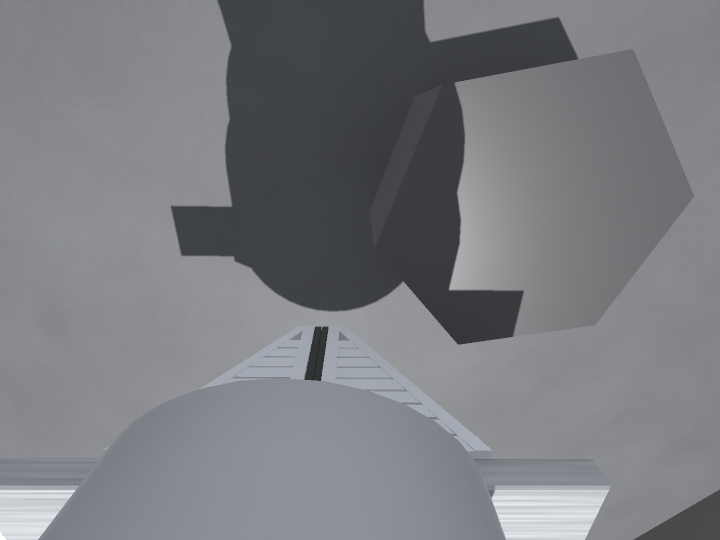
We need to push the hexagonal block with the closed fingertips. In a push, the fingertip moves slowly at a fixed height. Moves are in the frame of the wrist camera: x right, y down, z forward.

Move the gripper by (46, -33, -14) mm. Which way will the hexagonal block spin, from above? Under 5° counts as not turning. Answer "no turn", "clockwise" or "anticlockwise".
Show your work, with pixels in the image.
The push goes from (322, 348) to (478, 244).
In the image, it goes mostly right.
The center of mass is at (500, 205). Projected to the push's height, it's at (521, 217).
The push's line passes through the center of mass.
Pushing right, through the center of mass, slides it with almost no turn.
Answer: no turn

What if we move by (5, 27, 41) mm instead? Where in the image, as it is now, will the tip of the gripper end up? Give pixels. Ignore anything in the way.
(343, 387)

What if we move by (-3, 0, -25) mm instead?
(300, 371)

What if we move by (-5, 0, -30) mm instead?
(287, 378)

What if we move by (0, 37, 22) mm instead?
(329, 430)

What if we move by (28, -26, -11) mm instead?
(413, 269)

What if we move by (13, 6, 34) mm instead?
(361, 342)
